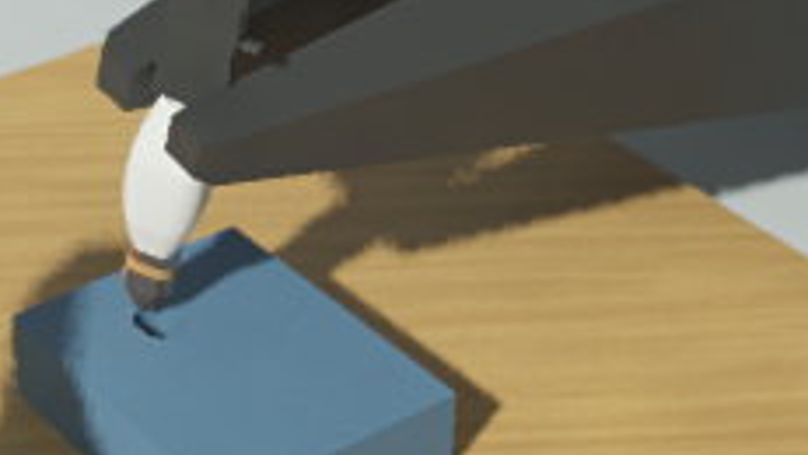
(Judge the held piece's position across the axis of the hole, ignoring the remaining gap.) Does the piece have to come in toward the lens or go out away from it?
in
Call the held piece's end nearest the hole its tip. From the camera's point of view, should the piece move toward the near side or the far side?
Toward the near side.
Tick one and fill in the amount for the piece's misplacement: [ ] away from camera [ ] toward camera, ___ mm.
Away from camera, 1.8 mm
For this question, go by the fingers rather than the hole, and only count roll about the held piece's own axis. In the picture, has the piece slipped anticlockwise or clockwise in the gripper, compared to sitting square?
anticlockwise
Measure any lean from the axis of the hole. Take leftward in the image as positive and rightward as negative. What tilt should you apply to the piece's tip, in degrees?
-10°
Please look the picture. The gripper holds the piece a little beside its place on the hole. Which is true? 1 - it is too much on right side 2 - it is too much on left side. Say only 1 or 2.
2
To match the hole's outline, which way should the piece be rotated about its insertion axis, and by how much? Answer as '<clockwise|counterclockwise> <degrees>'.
clockwise 35
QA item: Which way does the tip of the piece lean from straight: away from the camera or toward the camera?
The tip leans 10° away from the camera.
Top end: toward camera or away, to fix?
away
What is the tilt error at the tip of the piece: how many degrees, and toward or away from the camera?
10° away from the camera
